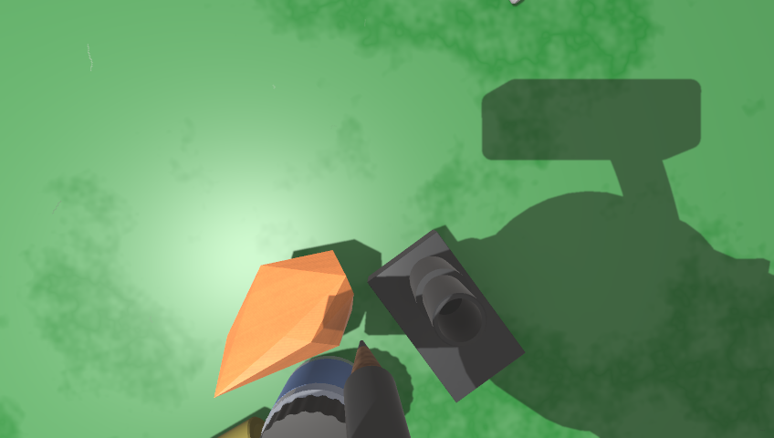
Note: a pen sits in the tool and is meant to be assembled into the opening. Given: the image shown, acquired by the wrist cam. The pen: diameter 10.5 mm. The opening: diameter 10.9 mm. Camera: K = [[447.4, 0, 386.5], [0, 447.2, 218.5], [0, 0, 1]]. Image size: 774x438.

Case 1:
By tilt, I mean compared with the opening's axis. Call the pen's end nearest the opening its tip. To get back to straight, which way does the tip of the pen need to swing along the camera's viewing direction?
Away from the camera
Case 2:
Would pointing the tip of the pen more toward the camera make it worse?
Yes
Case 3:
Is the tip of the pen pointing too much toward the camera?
Yes
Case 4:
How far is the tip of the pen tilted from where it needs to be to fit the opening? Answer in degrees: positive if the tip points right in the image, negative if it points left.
-5°
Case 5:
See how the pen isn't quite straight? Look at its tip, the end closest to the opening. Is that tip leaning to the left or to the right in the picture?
Left
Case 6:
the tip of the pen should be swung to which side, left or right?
right
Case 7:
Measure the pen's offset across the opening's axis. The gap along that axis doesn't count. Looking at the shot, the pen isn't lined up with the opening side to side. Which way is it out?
Left
